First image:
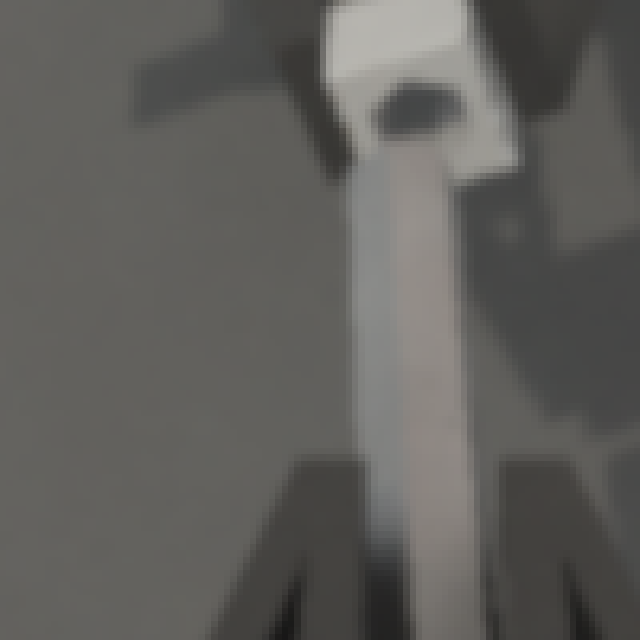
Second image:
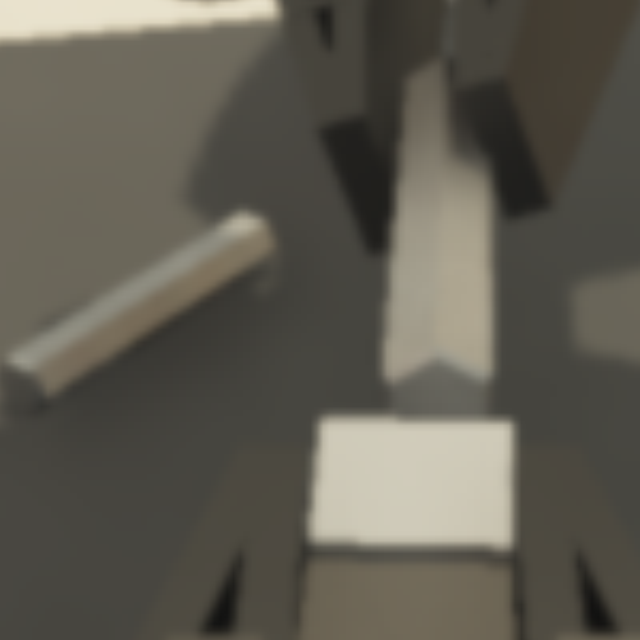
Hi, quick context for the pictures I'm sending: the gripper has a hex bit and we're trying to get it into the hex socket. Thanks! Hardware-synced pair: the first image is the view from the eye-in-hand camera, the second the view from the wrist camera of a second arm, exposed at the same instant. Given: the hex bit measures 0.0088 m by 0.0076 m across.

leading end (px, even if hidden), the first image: (402,174)
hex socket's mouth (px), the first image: (422,123)
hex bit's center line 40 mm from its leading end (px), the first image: (430,601)
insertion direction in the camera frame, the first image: [0.01, -0.39, 0.92]
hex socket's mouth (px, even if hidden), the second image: (416,497)
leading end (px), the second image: (438,406)
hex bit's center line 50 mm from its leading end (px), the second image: (447,121)
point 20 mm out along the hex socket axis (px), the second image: (424,312)
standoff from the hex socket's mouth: 8.3 mm
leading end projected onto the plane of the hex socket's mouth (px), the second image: (435,487)
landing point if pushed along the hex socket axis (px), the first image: (403,119)
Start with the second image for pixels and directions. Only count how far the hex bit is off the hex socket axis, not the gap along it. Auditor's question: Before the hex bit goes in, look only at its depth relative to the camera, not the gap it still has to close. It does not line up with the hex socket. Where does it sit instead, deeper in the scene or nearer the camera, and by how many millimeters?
Nearer the camera, 0.9 mm
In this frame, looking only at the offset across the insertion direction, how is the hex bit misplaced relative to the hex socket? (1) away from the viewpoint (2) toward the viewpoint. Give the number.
2
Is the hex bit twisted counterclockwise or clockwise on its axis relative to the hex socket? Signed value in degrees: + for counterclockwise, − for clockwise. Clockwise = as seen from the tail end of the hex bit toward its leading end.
-3
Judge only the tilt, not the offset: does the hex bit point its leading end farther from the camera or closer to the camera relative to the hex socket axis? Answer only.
closer
